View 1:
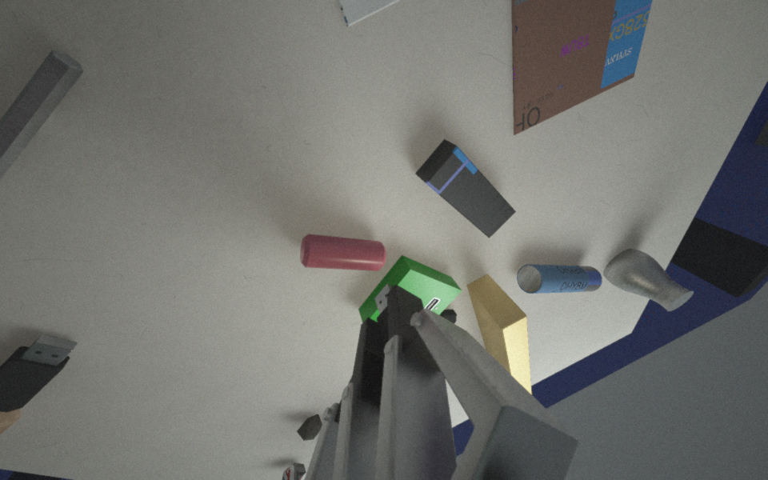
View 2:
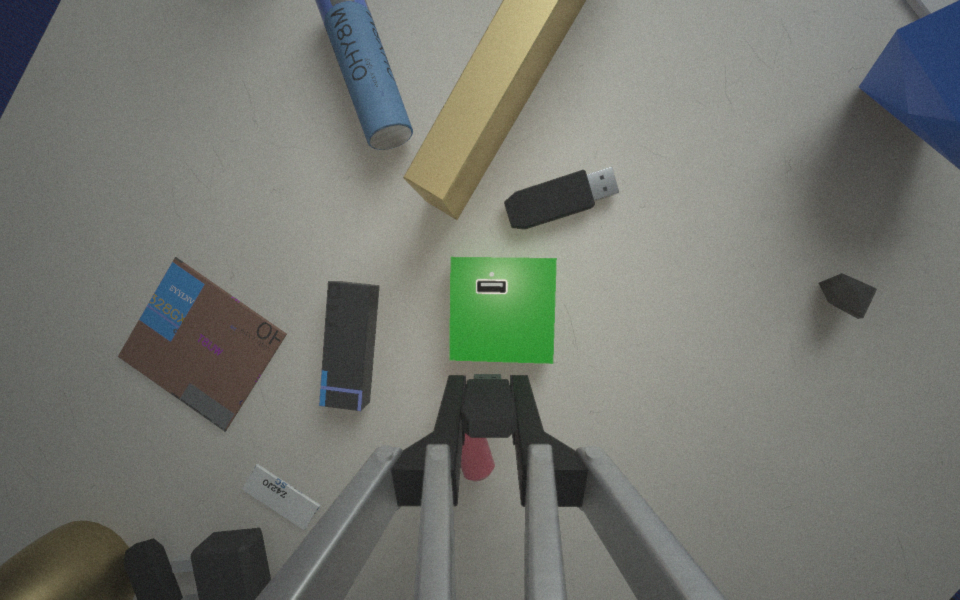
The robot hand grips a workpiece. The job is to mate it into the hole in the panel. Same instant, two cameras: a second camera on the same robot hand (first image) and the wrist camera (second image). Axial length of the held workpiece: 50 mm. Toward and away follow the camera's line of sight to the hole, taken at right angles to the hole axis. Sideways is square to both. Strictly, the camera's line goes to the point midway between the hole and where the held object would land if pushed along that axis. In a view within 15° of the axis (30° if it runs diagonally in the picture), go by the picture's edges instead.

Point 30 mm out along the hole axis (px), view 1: [454, 346]
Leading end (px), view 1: [383, 291]
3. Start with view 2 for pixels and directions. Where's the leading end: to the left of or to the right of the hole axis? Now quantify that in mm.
Left, 2 mm
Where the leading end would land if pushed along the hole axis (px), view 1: [382, 288]
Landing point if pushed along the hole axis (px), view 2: [487, 377]
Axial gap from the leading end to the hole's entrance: 2 mm
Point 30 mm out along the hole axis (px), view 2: [489, 288]
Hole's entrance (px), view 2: [491, 286]
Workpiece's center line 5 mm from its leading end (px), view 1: [386, 298]
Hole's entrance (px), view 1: [430, 306]
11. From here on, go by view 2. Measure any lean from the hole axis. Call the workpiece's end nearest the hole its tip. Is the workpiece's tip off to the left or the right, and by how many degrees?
The left, 3°
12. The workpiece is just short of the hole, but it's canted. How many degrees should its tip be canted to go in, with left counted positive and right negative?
-3°
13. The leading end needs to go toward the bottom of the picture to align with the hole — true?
No
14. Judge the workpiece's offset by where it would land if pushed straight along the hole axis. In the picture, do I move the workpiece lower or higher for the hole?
Move it higher in the picture.
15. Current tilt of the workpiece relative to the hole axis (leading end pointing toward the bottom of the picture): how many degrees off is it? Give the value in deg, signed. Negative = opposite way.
0
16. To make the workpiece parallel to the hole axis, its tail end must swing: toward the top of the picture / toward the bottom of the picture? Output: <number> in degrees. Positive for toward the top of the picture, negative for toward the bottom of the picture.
0
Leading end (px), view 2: [487, 378]
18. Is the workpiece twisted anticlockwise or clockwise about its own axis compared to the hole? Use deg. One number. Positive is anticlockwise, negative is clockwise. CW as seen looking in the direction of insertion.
2
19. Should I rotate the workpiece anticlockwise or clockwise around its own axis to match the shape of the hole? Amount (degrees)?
Clockwise, 2°
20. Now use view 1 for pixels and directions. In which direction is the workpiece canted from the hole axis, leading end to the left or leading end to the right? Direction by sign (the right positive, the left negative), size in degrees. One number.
2
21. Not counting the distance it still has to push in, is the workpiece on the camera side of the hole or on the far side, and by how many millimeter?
On the camera side, 35 mm.
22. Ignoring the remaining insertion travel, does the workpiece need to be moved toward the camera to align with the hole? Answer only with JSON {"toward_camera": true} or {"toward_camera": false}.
{"toward_camera": false}
